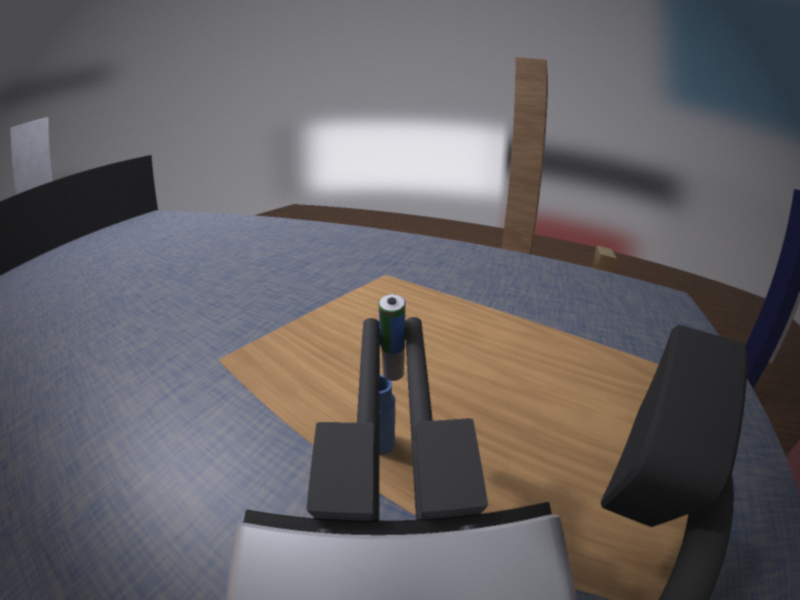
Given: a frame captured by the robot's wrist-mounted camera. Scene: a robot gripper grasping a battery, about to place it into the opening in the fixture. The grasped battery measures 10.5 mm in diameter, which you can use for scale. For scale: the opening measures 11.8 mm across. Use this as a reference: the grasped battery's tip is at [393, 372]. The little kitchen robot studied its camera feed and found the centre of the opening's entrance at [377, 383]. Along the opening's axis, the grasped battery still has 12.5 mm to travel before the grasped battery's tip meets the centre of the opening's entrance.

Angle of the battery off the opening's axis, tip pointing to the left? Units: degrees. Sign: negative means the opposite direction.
-2

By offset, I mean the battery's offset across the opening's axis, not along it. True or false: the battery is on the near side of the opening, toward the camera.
True

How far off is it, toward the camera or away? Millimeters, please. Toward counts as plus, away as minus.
+6 mm

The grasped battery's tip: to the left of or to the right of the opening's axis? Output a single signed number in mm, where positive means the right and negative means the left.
+8

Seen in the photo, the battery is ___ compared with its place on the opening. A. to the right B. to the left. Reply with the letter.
A

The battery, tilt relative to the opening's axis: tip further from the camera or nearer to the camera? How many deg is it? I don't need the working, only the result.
12° further
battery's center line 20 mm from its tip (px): [392, 344]
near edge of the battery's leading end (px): [393, 381]
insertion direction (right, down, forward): [-0.02, 0.89, 0.46]
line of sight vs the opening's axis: 48°
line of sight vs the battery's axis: 37°
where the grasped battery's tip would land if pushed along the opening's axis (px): [393, 391]
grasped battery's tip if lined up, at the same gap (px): [377, 364]
